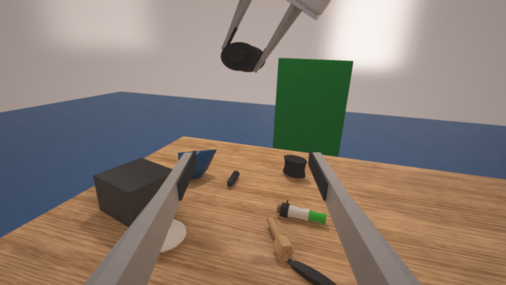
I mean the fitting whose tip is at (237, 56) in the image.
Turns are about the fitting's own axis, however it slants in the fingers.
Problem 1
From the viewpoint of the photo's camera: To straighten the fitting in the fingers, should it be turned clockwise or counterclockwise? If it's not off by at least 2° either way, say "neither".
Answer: clockwise
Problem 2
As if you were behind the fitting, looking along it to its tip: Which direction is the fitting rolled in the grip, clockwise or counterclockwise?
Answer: clockwise
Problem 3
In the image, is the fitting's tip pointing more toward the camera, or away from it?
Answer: toward
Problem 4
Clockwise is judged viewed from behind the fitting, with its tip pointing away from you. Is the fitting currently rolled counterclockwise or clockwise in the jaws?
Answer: clockwise
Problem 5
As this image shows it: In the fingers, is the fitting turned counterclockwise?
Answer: yes
